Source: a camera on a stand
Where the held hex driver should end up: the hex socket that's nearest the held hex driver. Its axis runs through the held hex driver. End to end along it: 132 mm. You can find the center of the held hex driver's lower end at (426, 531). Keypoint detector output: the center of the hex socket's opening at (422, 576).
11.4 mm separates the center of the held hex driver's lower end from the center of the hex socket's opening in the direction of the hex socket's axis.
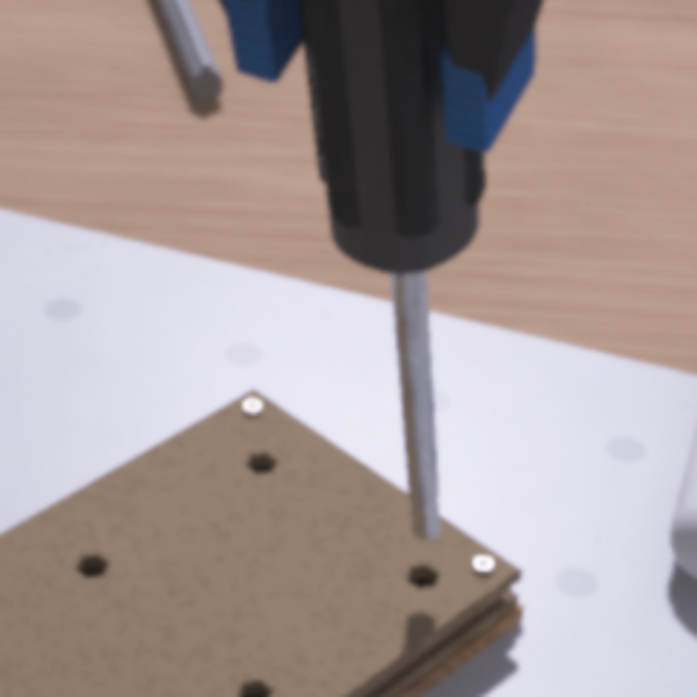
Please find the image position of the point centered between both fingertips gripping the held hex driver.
(384, 72)
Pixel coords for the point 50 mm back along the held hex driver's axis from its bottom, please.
(411, 320)
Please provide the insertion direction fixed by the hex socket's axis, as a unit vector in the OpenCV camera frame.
[-0.06, 0.63, 0.77]
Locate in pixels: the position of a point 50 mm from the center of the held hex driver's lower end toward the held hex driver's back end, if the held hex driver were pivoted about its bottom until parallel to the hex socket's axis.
(448, 300)
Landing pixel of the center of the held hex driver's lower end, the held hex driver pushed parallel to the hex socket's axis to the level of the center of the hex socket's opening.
(422, 576)
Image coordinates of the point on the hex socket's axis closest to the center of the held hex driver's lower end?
(427, 531)
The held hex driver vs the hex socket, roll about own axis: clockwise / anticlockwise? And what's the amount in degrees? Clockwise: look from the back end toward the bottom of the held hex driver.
Can't tell exactly from this view: probably between 1° anticlockwise and 33° anticlockwise. I'd look again from closer, or from another side.
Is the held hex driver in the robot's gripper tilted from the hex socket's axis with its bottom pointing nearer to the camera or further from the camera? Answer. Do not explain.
further
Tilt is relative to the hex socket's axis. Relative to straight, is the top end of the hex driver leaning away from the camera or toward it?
It leans 6 degrees toward the camera.
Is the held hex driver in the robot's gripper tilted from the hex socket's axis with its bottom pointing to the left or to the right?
right
